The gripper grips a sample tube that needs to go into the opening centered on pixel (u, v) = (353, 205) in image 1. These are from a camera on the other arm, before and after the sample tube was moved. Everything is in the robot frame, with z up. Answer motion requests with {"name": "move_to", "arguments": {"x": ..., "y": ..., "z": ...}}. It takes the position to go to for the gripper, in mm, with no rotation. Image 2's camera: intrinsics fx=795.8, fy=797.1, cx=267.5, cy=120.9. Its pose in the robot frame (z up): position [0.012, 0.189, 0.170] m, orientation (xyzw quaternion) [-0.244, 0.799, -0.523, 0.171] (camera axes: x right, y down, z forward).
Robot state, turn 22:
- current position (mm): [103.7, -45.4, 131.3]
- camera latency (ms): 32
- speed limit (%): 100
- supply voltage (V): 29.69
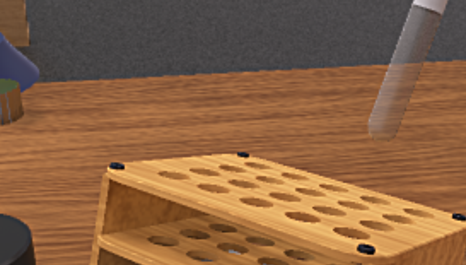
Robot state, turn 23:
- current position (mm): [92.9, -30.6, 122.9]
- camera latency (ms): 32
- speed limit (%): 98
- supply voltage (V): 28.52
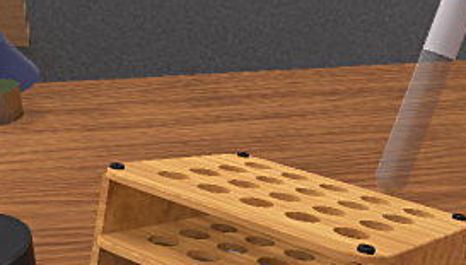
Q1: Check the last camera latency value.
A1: 32 ms

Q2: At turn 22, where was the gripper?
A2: [103.7, -45.4, 131.3]

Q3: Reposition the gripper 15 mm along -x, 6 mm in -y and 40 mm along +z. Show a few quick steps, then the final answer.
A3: Now at [92.9, -30.6, 122.9]
Move by [-15.0, -6.0, 40.0]
x: 92.9 - 15.0 = 77.9
y: -30.6 - 6.0 = -36.6
z: 122.9 + 40.0 = 162.9
So: {"name": "move_to", "arguments": {"x": 77.9, "y": -36.6, "z": 162.9}}
